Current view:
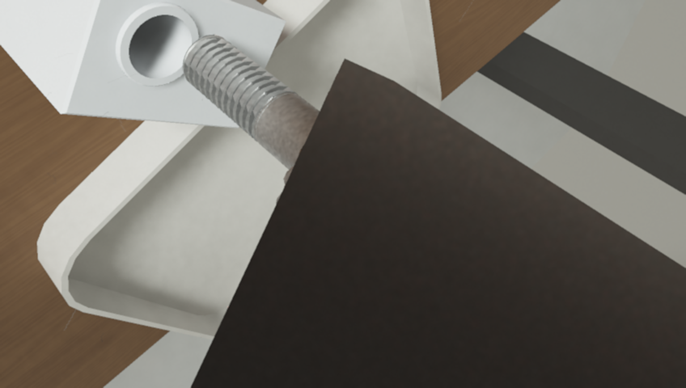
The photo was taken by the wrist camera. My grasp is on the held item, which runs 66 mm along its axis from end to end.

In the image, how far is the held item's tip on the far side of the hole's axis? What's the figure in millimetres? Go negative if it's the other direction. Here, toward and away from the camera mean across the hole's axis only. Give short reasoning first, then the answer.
Leading end at [206, 60], hole at [161, 47]
Gap along the axis ≈ 2.9 mm
Pushed straight in, it lands at [200, 55]
Its miss has a component of 35.1 px away from the camera
Scale that way ≈ 3.08 px/mm
Offset = 35.1 / 3.08 = 11.4 mm
=> 11.4

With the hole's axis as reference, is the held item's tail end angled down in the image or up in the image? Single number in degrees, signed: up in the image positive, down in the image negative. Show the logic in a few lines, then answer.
Leading end at [206, 60]
30 mm back along its center line: [275, 116]
If it were straight, that would be at [275, 116]
The difference has a component of 0.0 px down in the image
At about 4.03 px/mm, that's 0.0 / 4.03 = 0.0 mm
Its tail end leans asin(0.0 / 30) = 0° that way
=> 0
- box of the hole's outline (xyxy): [128, 14, 191, 78]
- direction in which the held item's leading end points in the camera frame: [-0.69, -0.58, 0.43]
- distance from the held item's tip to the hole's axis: 12.5 mm
